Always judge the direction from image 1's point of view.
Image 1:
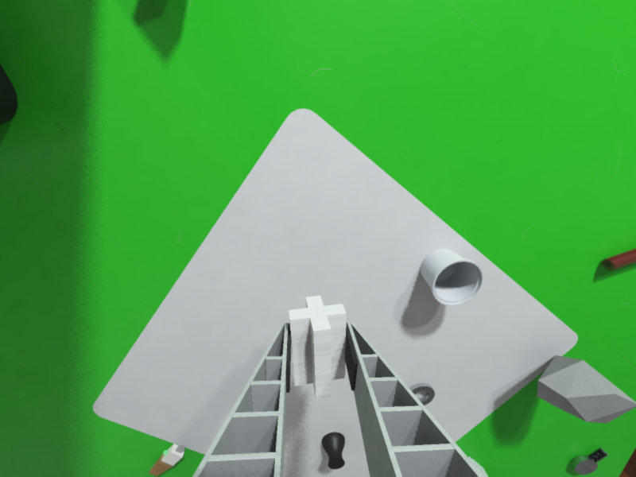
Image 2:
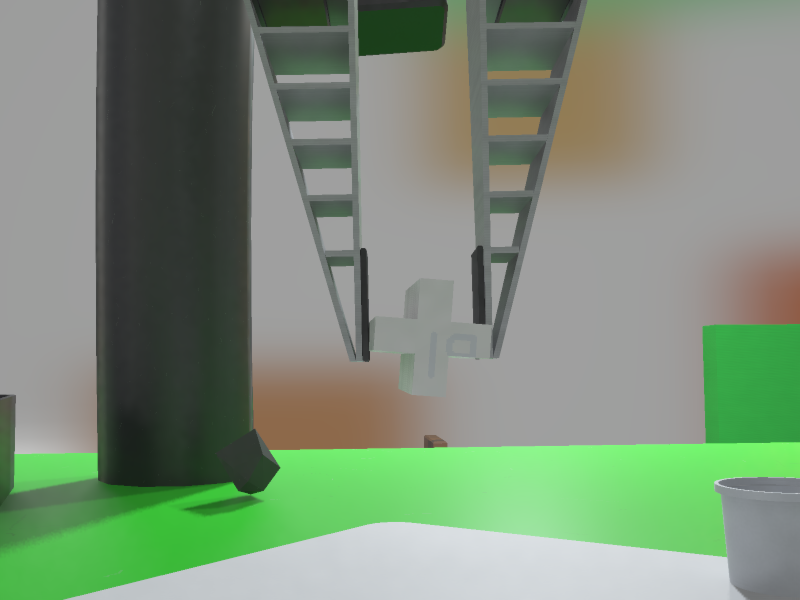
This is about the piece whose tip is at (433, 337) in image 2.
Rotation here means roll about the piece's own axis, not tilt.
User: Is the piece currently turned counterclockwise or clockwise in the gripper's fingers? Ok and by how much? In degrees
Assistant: 6° counterclockwise

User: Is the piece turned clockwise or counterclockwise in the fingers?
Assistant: counterclockwise

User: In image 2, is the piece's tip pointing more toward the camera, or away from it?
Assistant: toward
